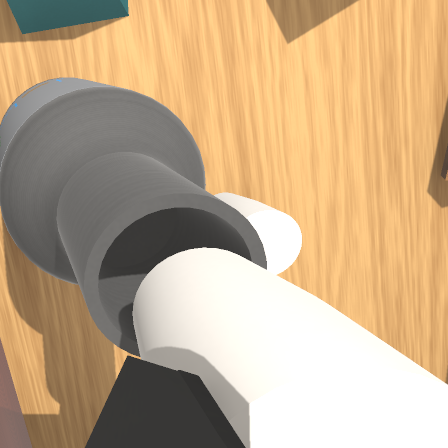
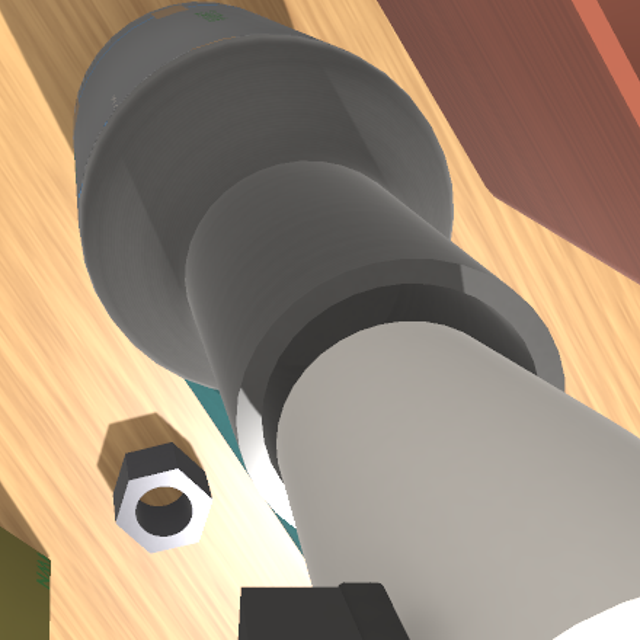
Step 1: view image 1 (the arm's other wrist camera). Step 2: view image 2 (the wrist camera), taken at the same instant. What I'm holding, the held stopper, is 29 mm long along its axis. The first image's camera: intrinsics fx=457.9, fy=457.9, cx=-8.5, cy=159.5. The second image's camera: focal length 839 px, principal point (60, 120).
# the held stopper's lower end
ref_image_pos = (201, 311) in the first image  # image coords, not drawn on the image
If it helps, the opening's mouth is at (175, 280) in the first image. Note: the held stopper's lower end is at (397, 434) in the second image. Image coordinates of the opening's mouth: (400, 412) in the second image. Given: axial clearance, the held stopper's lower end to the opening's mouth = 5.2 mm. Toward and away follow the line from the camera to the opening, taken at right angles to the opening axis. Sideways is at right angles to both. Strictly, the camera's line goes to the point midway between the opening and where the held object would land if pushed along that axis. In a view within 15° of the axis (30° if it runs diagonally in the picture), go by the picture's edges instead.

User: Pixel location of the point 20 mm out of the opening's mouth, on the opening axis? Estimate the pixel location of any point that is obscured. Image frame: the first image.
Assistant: (247, 368)
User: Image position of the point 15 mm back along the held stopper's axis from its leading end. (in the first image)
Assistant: (256, 383)
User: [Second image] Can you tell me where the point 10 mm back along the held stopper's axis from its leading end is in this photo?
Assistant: (464, 522)
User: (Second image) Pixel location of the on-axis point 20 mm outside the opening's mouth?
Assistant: (530, 595)
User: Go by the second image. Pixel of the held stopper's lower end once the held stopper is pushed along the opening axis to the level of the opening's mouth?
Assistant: (373, 398)
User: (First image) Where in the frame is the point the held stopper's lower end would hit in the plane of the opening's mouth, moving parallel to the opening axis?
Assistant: (186, 293)
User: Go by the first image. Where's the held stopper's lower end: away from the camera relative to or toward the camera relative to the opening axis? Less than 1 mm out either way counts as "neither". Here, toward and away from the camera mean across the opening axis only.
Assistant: Away
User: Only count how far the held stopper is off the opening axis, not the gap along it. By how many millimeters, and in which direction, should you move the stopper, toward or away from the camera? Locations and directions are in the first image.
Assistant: 2.7 mm toward the camera
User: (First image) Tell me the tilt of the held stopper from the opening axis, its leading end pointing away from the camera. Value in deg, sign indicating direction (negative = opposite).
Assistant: 2.5
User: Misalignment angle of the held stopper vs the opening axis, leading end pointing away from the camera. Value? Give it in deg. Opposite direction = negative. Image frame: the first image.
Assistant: 2.5
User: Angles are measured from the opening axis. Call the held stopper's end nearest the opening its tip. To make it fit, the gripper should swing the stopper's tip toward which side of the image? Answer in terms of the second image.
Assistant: Right
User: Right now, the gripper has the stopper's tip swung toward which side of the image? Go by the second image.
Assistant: Left
